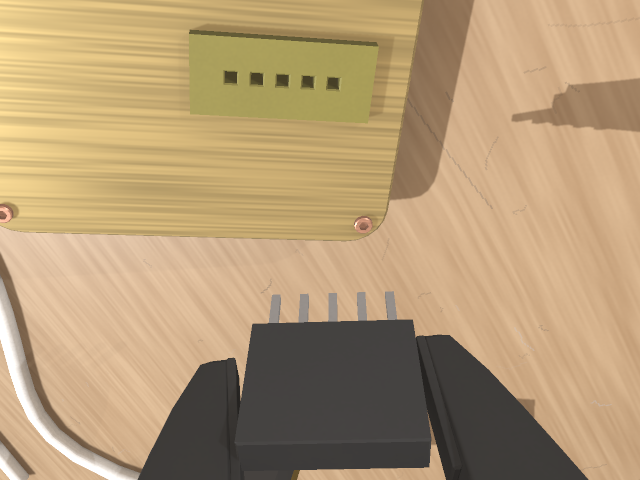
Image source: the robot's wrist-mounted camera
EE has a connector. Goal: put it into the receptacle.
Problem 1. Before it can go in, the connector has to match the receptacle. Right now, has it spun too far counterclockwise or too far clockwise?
counterclockwise

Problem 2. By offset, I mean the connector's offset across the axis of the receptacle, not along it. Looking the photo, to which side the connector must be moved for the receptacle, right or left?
Left

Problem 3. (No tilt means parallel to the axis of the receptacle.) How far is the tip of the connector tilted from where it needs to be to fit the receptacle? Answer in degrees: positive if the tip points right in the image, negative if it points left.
+6°

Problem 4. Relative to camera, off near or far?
Far

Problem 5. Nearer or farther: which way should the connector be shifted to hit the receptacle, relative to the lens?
Nearer

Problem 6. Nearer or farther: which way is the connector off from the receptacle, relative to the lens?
Farther
